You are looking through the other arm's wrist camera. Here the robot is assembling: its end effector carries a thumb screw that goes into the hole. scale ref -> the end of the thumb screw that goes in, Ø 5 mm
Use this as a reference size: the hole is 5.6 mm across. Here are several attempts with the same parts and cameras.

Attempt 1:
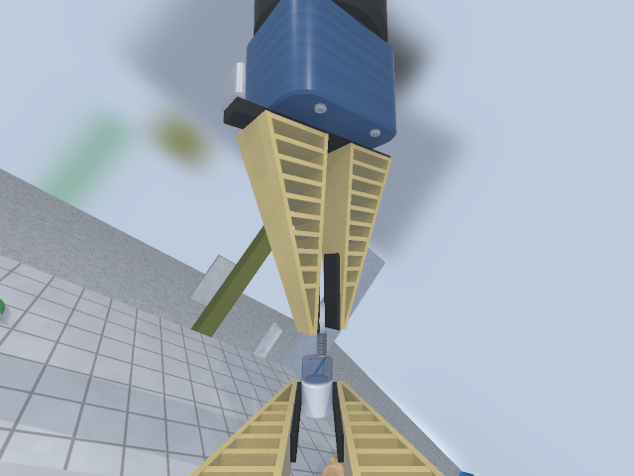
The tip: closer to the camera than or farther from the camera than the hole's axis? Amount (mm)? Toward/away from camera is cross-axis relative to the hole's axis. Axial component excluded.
Farther, 1.3 mm
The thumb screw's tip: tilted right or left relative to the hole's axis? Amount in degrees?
0 degrees
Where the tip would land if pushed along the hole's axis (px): x=321, y=357

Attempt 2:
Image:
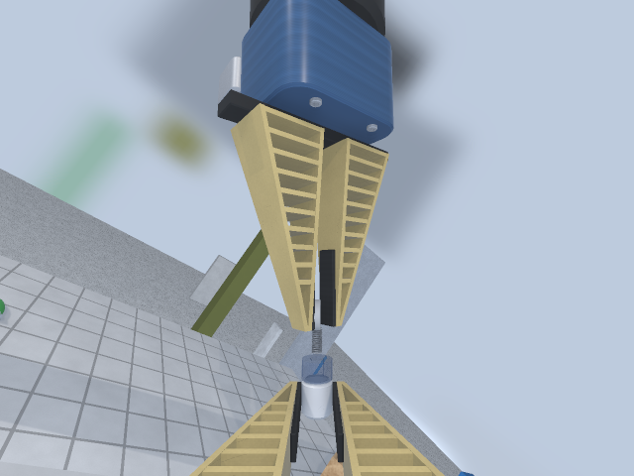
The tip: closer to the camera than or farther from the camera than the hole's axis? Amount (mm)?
0.0 mm
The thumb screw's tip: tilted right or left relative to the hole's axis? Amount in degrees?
0 degrees
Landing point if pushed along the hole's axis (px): x=316, y=358
